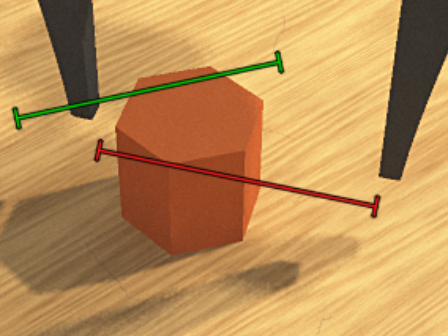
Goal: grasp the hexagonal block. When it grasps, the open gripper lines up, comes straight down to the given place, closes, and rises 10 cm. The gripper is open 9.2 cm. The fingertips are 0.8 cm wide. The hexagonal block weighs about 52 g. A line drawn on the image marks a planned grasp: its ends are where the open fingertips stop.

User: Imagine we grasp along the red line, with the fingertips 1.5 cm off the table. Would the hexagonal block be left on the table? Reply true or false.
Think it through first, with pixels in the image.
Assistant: Open fingertips: (98, 150) and (375, 206)
Way in: clear.
The fingers overlap it by 2.5 cm from their tips.
Width at the pads: 4.0 cm
Once gripped, the pads press on it head-on.
Weight: about 52 g
Center of mass: (190, 160), 0.1 cm horizontally from the middle of where it's gripped
The pads can hold that.
Answer: false
